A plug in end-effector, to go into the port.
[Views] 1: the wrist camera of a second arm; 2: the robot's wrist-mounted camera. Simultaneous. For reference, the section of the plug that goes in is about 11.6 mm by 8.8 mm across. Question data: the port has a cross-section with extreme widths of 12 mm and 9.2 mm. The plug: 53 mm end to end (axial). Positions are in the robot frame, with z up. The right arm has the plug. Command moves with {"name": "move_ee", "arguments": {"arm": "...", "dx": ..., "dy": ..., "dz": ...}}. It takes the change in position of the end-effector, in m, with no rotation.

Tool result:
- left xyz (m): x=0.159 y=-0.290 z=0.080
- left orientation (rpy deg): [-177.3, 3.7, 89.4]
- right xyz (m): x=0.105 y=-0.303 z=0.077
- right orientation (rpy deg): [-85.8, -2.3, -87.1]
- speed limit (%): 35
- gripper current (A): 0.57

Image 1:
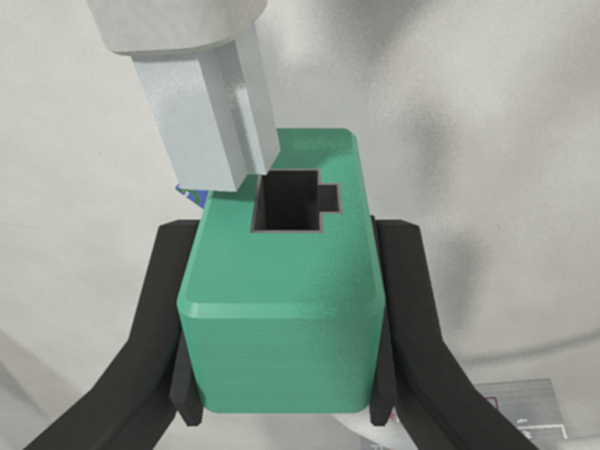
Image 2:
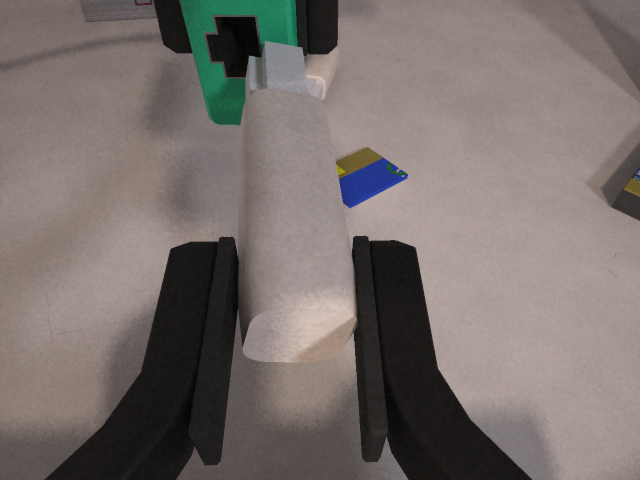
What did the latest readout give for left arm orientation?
[-177.3, 3.7, 89.4]
